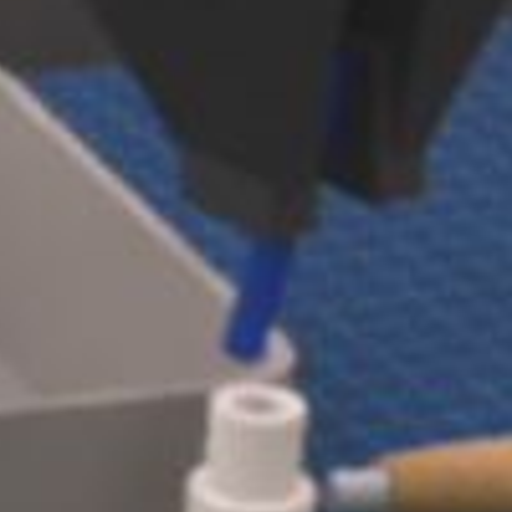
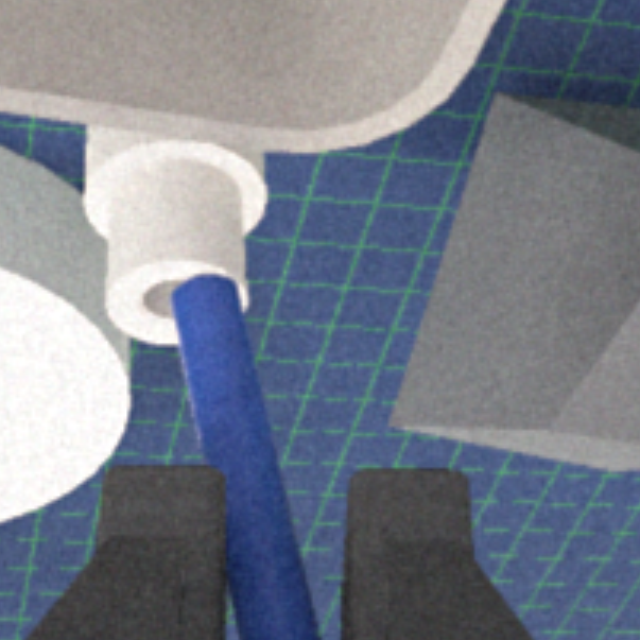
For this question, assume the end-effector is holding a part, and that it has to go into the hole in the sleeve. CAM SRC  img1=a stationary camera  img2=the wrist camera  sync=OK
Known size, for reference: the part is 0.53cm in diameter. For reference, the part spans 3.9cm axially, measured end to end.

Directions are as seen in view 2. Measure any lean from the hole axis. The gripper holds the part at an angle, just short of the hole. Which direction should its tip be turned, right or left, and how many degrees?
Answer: Right, 9.4 degrees

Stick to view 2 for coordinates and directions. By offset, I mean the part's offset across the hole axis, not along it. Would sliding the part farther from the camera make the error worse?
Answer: No

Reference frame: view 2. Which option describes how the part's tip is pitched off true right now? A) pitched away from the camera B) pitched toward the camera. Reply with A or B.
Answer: B

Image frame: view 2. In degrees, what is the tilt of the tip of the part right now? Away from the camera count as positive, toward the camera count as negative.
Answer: -5.4°

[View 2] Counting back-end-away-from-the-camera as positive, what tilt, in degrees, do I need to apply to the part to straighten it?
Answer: -5.4 degrees

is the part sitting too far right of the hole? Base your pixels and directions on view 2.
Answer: yes

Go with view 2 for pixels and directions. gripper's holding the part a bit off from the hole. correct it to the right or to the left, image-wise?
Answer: to the left

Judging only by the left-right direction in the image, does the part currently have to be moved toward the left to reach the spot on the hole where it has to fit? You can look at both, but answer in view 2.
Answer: Yes
